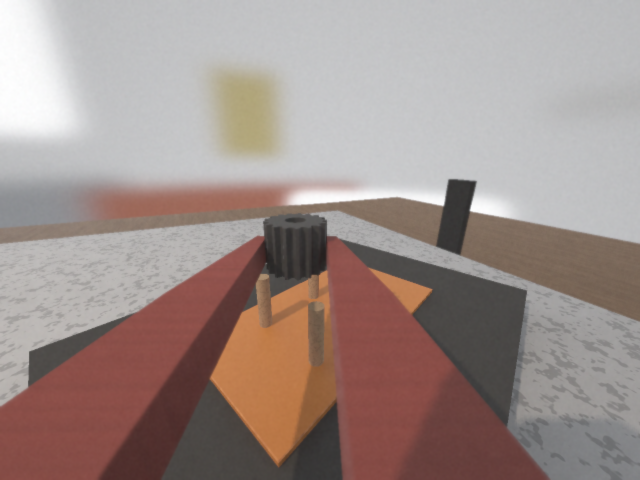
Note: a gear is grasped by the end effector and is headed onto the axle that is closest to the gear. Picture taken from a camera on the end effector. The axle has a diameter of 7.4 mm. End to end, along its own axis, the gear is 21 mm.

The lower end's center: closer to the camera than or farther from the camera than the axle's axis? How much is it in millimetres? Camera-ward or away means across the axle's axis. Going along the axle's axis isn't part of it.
9 mm farther
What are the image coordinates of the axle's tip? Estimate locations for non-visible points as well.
(316, 305)
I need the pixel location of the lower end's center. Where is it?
(296, 266)
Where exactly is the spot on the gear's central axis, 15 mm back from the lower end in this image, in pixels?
(295, 234)
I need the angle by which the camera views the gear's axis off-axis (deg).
65
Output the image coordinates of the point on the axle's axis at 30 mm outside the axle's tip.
(316, 241)
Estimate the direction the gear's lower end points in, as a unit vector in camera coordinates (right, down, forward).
[-0.01, 0.94, 0.34]
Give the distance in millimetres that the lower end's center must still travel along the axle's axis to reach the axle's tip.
15 mm
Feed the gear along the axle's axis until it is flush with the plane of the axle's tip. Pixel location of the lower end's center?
(297, 295)
